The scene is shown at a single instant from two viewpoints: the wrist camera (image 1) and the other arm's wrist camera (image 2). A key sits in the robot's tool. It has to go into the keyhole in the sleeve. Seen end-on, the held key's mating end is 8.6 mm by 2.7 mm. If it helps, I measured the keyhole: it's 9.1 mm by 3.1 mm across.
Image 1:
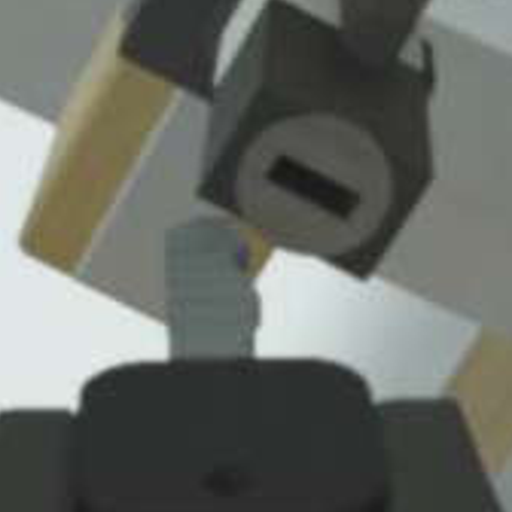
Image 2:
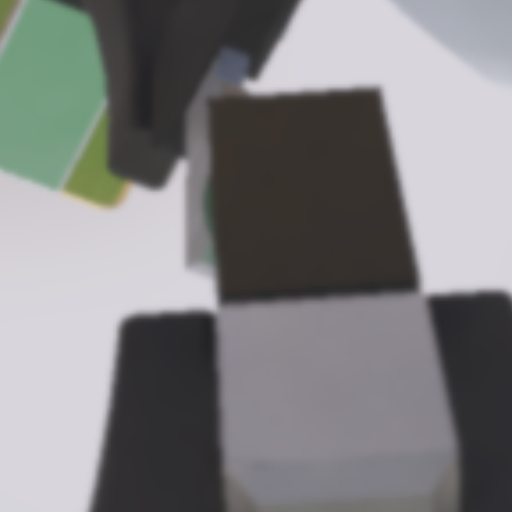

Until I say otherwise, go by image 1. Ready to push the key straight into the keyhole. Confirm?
No. Tilt the key's tail end 6° left, pivoting on its leading end. Turn it 29° clockwise, as seen from its tail end. Shift the key 9.2 mm right and 2.7 mm toward the camera. Then guide it straight in.
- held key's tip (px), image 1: (210,229)
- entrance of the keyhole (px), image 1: (313,187)
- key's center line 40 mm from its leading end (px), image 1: (227,459)
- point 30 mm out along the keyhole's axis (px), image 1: (308,333)
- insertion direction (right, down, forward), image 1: [0.09, -0.46, 0.89]
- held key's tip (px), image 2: (222,255)
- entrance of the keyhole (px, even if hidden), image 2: (300,203)
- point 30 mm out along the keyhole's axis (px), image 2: (280,42)
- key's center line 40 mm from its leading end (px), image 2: (220,14)
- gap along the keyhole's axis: 5.9 mm
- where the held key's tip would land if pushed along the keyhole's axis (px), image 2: (224,293)
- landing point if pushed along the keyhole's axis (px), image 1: (214,204)
